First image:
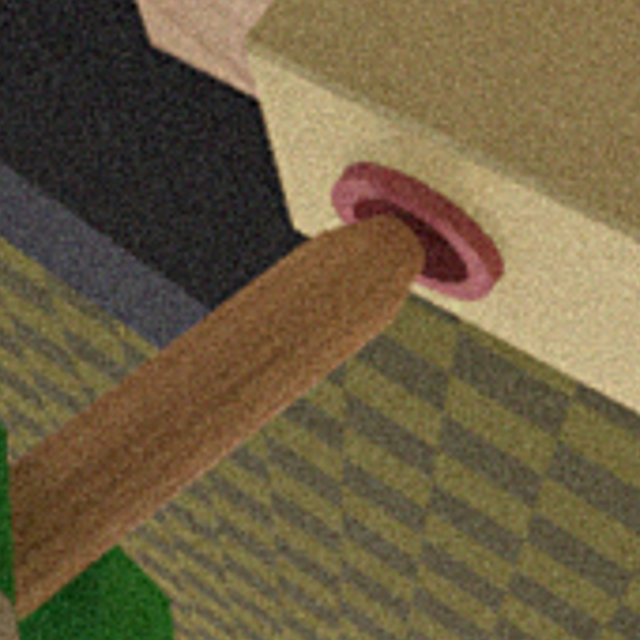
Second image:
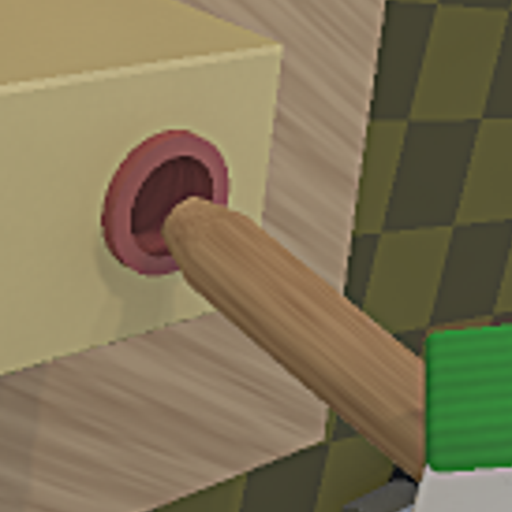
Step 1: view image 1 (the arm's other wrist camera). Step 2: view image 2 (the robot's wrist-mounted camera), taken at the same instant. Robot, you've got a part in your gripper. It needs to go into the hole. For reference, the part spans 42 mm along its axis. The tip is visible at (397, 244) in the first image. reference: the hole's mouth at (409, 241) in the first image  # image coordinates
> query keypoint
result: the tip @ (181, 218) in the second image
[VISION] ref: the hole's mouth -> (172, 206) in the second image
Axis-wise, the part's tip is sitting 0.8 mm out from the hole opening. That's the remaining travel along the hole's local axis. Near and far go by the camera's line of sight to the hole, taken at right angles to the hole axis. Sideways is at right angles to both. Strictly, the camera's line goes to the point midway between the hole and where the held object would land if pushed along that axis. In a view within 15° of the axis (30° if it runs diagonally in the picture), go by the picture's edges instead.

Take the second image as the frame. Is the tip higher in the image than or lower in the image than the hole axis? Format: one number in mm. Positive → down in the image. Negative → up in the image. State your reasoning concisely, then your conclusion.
Tip at (181, 218), hole at (172, 206)
Gap along the axis ≈ 0.8 mm
Pushed straight in, it lands at (174, 214)
Its miss has a component of 6.3 px down in the image
Scale that way ≈ 13.13 px/mm
Offset = 6.3 / 13.13 = 0.5 mm
=> 0.5
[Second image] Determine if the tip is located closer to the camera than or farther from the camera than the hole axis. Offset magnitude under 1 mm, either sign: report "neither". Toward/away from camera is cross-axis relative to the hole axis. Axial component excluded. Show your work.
The second image: tip at (181, 218), hole at (172, 206)
The first image: tip at (397, 244), hole at (409, 241)
Let g be the gap along the axis, d the offset away from the second image's camera, and s the offset downward in the second image
s ≈ 0.5 mm
In the second image it looks 1.0 mm out along the axis: 0.72 g + 0.69 d = 1.0
In the first image it looks 0.6 mm out along the axis: 0.93 g - 0.08 d - 0.35 s = 0.6
Solving: g = 0.9 mm, d = 0.5 mm
=> neither
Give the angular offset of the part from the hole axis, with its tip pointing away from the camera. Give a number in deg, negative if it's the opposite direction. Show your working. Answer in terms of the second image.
If it were straight, the part would be seen about 47° from end-on
It's seen about 64° from end-on
Its tail end leans 64 - 47 = 17° farther from the camera, so its tip points closer to the camera
=> -17
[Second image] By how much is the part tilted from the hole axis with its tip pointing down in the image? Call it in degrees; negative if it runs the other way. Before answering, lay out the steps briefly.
Tip at (181, 218)
20 mm back along its center line: (375, 384)
If it were straight, that would be at (371, 322)
The difference has a component of 54.2 px down in the image
At about 14.38 px/mm, that's 54.2 / 14.38 = 3.8 mm
Its tail end leans asin(3.8 / 20) = 11° that way, so its tip points up in the image
=> -11
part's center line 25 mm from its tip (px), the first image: (96, 477)
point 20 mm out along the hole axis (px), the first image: (222, 504)
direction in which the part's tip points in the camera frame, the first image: [0.75, -0.47, 0.47]
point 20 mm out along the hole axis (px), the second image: (361, 309)
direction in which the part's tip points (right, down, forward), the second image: [-0.76, -0.57, 0.31]
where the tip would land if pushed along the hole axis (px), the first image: (405, 233)
